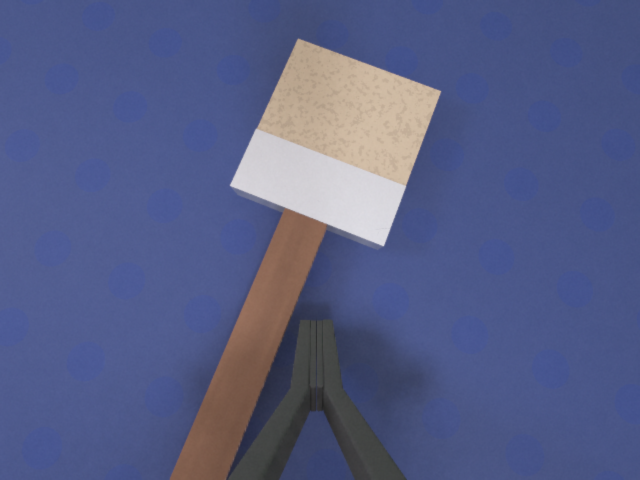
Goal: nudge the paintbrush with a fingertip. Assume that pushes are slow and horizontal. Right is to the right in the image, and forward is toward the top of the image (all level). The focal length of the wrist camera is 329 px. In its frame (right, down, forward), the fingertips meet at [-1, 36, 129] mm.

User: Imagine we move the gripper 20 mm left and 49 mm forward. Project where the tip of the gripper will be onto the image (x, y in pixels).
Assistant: [268, 210]

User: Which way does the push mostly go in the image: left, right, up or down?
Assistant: up

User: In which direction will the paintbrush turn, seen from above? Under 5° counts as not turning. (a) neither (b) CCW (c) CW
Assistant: c
